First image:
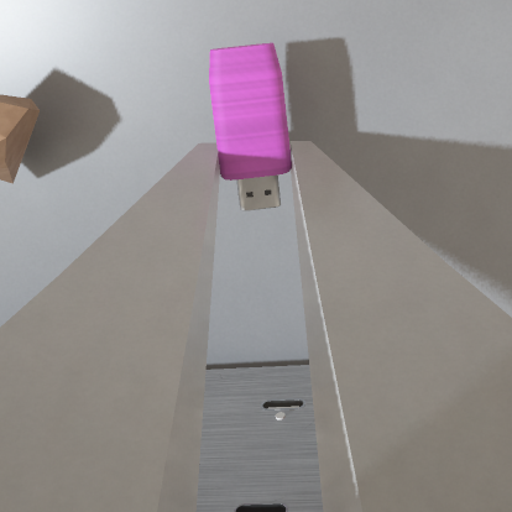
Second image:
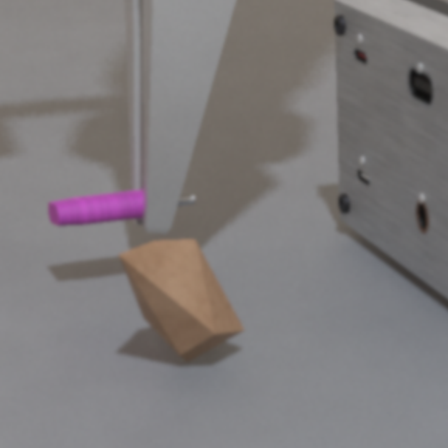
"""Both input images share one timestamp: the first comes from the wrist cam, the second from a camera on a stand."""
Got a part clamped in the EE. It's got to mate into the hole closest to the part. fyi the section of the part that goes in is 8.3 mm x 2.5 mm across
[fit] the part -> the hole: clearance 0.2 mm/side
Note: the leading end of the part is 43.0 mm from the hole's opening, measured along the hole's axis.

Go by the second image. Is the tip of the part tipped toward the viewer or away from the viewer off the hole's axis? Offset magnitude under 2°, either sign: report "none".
none
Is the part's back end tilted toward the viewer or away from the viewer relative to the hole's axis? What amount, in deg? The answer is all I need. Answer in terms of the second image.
0.0°
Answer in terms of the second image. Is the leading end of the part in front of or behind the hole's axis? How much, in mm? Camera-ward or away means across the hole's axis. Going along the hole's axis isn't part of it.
0.1 mm behind
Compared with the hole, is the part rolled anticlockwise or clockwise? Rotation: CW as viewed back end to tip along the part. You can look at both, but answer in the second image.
Anticlockwise
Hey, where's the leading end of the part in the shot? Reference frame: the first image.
[260, 207]
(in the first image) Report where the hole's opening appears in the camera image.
[283, 404]
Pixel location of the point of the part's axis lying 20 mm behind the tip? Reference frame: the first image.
[249, 110]
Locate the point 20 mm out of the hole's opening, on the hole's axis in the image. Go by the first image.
[272, 315]
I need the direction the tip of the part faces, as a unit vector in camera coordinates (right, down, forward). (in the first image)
[0.10, 0.99, 0.14]
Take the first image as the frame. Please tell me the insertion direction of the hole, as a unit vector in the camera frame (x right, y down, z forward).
[0.10, 0.99, 0.14]
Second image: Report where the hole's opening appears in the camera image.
[363, 177]
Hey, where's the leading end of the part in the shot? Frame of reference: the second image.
[190, 197]
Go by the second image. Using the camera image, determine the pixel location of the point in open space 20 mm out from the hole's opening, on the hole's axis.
[284, 186]
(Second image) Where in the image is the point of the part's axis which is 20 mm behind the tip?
[107, 207]
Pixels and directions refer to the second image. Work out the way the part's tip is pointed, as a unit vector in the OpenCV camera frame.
[0.95, -0.12, 0.30]
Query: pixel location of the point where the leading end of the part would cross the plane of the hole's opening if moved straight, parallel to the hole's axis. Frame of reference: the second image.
[363, 177]
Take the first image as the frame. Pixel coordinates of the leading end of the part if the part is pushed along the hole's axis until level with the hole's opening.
[283, 404]
